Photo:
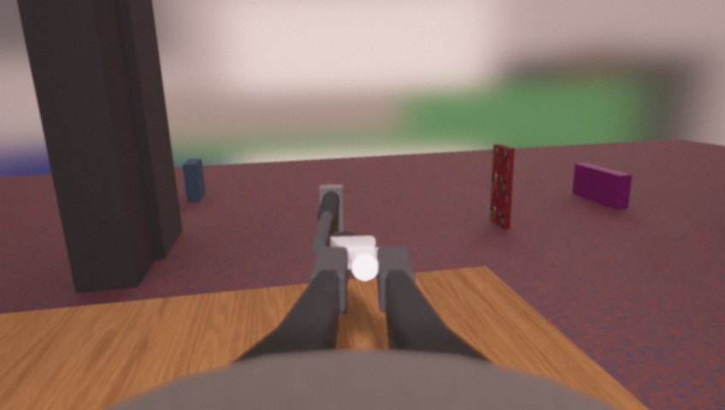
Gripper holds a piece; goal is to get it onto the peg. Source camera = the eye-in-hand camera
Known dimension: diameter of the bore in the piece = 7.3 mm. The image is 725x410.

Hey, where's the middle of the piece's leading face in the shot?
(340, 242)
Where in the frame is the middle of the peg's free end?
(318, 246)
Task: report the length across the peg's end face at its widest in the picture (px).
14
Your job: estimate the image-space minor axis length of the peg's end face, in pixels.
13
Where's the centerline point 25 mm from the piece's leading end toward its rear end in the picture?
(346, 249)
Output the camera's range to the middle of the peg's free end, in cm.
23.3 cm
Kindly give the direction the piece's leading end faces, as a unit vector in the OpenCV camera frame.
[-0.16, -0.03, 0.99]
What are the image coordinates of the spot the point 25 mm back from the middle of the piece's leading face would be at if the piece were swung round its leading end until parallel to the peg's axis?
(337, 262)
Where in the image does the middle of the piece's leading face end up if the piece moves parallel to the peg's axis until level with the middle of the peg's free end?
(340, 239)
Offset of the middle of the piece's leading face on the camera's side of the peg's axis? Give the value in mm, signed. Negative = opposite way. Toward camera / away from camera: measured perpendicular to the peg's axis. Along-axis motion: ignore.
5.4
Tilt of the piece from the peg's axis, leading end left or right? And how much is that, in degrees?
6 degrees left
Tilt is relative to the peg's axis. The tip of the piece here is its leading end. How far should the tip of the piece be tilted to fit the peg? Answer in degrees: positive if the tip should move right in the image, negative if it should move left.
+6°
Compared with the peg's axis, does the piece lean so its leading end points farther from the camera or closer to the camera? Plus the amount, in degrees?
15 degrees farther
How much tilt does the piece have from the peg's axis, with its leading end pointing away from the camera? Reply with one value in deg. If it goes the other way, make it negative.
15
